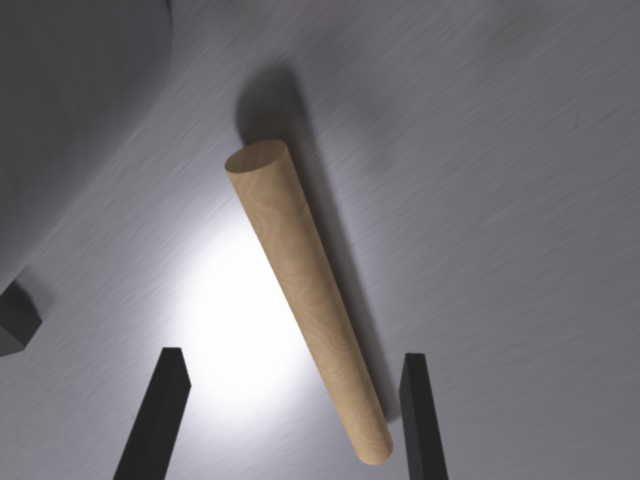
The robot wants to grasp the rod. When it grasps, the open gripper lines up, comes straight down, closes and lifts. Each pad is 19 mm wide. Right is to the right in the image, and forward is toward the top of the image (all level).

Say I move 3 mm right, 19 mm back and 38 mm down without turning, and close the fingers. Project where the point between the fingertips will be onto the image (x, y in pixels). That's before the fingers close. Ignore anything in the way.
[309, 319]

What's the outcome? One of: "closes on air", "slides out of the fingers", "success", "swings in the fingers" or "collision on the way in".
closes on air

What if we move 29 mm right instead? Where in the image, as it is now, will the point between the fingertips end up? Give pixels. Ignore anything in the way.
[387, 369]

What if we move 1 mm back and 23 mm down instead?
[299, 313]

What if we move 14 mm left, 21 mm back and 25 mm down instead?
[263, 345]

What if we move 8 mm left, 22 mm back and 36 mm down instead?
[282, 326]

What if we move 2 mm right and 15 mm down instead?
[302, 330]

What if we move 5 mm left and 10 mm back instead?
[280, 386]
